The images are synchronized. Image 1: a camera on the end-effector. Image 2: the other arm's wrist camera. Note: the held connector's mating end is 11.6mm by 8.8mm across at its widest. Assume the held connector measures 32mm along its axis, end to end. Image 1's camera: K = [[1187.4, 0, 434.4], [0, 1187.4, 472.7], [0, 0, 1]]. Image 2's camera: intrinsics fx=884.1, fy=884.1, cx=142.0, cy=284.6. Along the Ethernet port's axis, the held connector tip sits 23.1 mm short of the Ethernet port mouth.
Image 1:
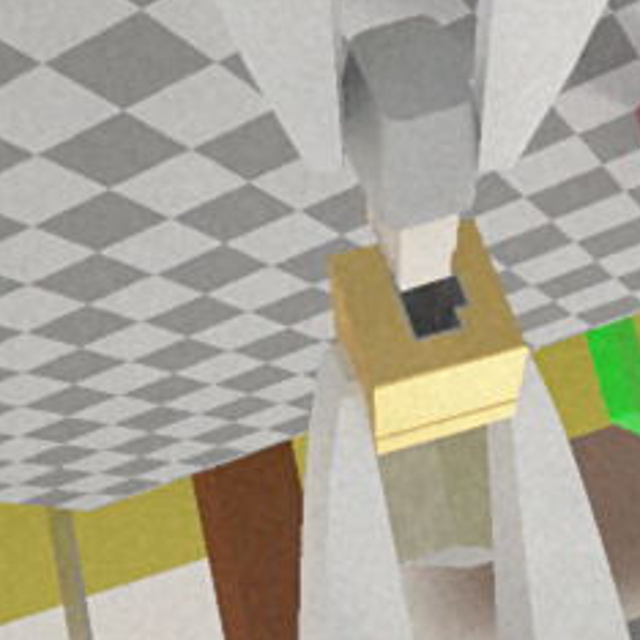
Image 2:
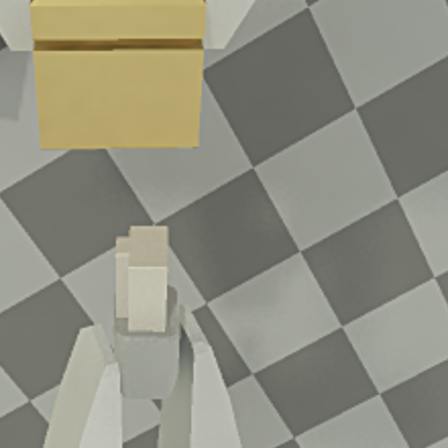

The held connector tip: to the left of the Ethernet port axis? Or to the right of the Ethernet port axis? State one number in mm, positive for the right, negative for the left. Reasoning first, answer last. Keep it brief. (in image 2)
Tip at [148, 245], Ethernet port at [118, 109]
Gap along the axis ≈ 23.1 mm
Pushed straight in, it lands at [150, 128]
Its miss has a component of 32.4 px to the right
Scale that way ≈ 6.41 px/mm
Offset = 32.4 / 6.41 = 5.1 mm
Answer: 5.1

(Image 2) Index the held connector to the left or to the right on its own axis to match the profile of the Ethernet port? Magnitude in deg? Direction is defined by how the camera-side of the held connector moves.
Right, 3°

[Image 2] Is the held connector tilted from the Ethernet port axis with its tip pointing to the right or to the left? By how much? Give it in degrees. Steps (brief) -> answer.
Tip at [148, 245]
30 mm back along its center line: [146, 366]
If it were straight, that would be at [146, 366]
The difference has a component of 0.0 px to the left
At about 5.17 px/mm, that's 0.0 / 5.17 = 0.0 mm
Its back end leans asin(0.0 / 30) = 0° that way
Answer: 0°

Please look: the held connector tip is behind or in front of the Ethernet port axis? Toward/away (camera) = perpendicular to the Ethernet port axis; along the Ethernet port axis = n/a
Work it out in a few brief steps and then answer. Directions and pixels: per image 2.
Image 2: tip at [148, 245], Ethernet port at [118, 109]
Image 1: tip at [408, 248], Ethernet port at [426, 299]
Let g be the gap along the axis, d the offset away from image 2's camera, and s the offset to the right in image 2
s ≈ 5.1 mm
In image 2 it looks 22.9 mm out along the axis: 0.87 g - 0.5 d + 0.01 s = 22.9
In image 1 it looks 6.3 mm out along the axis: 0.54 g + 0.78 d - 0.32 s = 6.3
Solving: g = 23.0 mm, d = -5.7 mm
Answer: In front

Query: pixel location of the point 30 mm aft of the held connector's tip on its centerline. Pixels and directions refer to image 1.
[410, 82]

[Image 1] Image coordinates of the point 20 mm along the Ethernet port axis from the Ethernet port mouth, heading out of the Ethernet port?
[429, 217]

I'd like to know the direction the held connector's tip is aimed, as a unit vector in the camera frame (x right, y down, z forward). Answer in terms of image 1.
[-0.03, 0.41, 0.91]

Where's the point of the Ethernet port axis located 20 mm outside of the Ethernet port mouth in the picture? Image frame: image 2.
[119, 211]

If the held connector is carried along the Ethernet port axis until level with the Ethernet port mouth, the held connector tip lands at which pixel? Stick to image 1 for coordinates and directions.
[406, 340]
